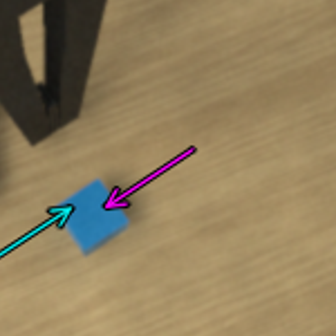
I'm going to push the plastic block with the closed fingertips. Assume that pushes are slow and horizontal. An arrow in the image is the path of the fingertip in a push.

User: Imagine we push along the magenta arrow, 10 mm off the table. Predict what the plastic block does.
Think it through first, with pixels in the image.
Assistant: The push goes from (192, 149) to (106, 206).
In the image, it goes mostly left.
The center of mass is at (91, 218).
The push's line passes through the center of mass.
Pushing left, through the center of mass, slides it with almost no turn.
Answer: It slides along with almost no turn.
